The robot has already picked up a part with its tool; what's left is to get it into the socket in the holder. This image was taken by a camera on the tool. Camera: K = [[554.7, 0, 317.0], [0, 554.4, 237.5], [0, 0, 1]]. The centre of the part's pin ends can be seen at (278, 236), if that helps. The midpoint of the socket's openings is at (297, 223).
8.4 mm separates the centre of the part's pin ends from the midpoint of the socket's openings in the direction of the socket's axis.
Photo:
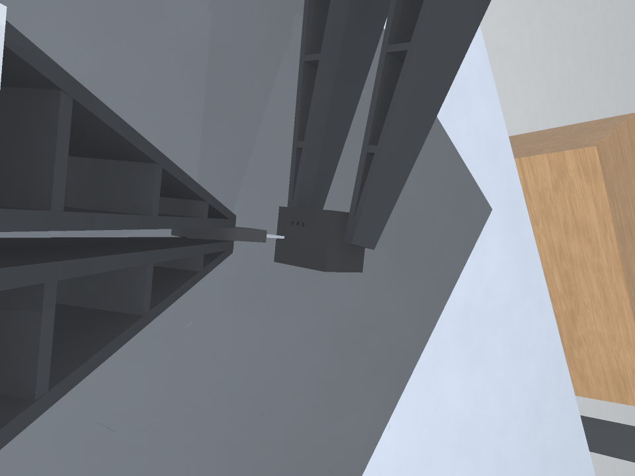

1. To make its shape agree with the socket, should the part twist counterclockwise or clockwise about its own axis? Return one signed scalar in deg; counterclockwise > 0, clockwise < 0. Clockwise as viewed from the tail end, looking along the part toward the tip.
0.0
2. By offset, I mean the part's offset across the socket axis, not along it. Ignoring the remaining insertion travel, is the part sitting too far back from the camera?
No.
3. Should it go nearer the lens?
No
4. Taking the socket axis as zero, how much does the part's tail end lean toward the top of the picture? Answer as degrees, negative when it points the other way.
0.0
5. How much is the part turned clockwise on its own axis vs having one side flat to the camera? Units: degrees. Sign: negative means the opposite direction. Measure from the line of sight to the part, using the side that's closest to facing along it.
+2.6
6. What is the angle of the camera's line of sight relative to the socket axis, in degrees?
49.6
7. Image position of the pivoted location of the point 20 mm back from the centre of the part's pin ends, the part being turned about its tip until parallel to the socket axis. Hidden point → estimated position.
(221, 232)
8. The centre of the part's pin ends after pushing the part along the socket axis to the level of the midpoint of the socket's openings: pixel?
(299, 238)
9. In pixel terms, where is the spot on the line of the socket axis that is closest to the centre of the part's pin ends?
(276, 221)
